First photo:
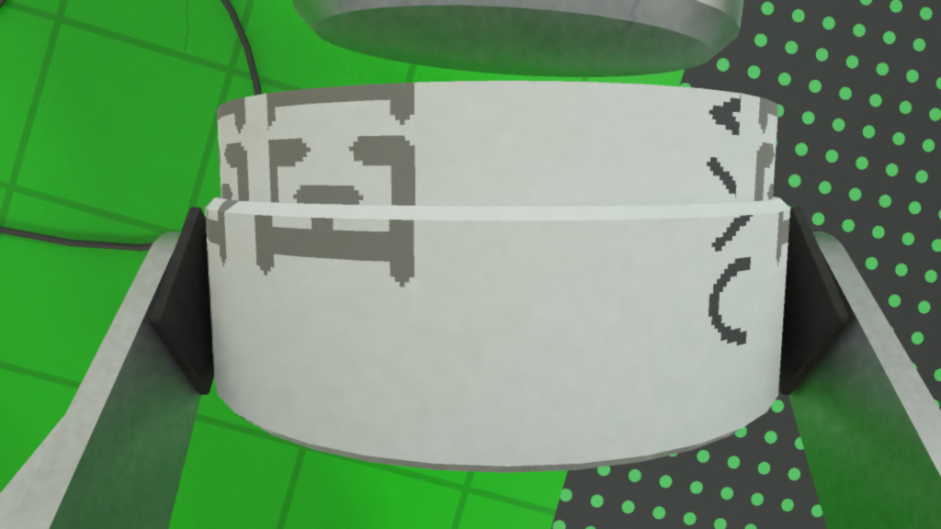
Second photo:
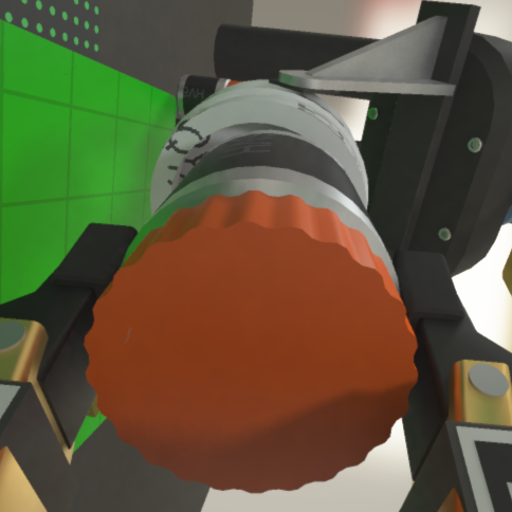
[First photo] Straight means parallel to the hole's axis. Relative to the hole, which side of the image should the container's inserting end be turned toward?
Right

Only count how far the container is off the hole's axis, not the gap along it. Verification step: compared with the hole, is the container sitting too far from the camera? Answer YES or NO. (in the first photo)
NO

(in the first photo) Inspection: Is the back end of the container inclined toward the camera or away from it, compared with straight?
The back end is inclined 2° toward the camera.

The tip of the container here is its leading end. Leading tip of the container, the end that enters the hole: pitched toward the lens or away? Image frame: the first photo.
Away

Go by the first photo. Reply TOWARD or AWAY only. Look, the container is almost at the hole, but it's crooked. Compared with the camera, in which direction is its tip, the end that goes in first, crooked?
AWAY

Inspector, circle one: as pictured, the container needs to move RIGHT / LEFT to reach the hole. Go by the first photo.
Left

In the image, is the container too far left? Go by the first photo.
No

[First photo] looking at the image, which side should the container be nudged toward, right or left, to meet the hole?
left
